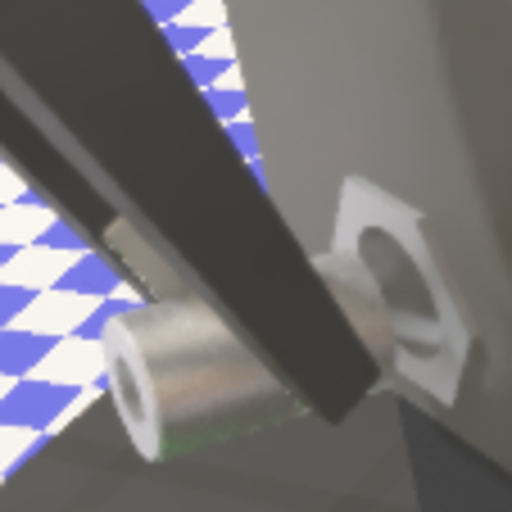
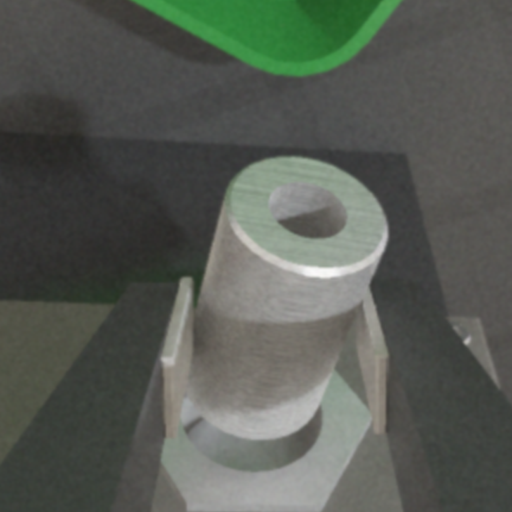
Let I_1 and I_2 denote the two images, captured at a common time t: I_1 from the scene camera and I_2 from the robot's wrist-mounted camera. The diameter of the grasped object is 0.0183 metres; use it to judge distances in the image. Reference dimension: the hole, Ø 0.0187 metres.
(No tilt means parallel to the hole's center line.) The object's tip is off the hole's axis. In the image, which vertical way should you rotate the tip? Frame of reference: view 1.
Up
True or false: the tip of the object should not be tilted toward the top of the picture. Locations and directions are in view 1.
False
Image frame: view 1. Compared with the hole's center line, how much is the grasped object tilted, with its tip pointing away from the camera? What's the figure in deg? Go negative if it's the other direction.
-3
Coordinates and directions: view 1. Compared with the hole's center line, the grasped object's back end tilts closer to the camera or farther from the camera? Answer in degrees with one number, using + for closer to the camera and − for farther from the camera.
-3
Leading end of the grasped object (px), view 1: (364, 319)
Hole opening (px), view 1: (398, 293)
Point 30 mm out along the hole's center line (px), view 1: (187, 394)
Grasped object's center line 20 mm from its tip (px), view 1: (213, 365)
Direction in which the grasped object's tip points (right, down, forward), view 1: [0.82, -0.29, 0.50]
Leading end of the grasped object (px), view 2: (252, 376)
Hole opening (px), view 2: (252, 411)
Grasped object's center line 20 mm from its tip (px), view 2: (287, 273)
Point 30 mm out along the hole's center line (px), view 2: (273, 236)
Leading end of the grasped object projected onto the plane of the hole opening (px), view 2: (249, 405)
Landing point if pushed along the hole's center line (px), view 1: (401, 301)
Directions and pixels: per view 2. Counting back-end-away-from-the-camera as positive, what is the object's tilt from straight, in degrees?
-5 degrees
